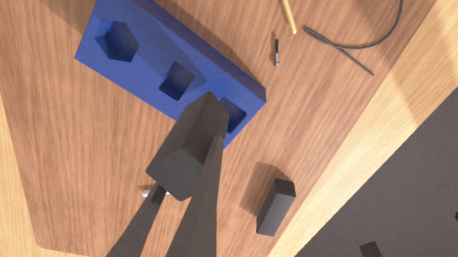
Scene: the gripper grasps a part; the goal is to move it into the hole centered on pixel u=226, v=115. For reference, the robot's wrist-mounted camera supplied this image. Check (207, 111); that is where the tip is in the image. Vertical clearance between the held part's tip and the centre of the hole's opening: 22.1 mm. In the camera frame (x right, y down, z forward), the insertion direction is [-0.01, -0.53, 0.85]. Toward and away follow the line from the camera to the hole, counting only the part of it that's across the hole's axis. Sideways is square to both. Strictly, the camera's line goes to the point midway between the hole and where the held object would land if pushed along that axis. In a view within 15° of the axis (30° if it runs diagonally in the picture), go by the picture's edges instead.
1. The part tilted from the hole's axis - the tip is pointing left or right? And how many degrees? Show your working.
Tip at (207, 111)
50 mm back along its center line: (197, 138)
If it were straight, that would be at (194, 141)
The difference has a component of 1.4 px right
At about 1.37 px/mm, that's 1.4 / 1.37 = 1.0 mm
Its tail end leans asin(1.0 / 50) = 1° that way, so its tip points left
Answer: left, 1°

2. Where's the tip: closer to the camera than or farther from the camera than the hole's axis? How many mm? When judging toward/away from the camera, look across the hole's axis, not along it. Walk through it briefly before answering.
Tip at (207, 111), hole at (226, 115)
Gap along the axis ≈ 22.1 mm
Pushed straight in, it lands at (211, 102)
Its miss has a component of 8.2 px closer to the camera
Scale that way ≈ 0.86 px/mm
Offset = 8.2 / 0.86 = 9.5 mm
Answer: closer, 9.5 mm

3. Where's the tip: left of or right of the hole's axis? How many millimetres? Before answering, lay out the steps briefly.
Tip at (207, 111), hole at (226, 115)
Gap along the axis ≈ 22.1 mm
Pushed straight in, it lands at (211, 102)
Its miss has a component of 18.1 px left
Scale that way ≈ 0.99 px/mm
Offset = 18.1 / 0.99 = 18.3 mm
Answer: left, 18.3 mm

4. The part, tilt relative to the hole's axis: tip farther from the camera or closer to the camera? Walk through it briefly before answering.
If it were straight, the part would be seen about 29° from end-on
It's seen about 26° from end-on
Its tail end leans 29 - 26 = 3° closer to the camera, so its tip points farther from the camera
Answer: farther

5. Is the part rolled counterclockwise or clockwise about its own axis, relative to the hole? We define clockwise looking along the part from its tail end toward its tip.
clockwise
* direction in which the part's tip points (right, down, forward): [-0.05, -0.49, 0.87]
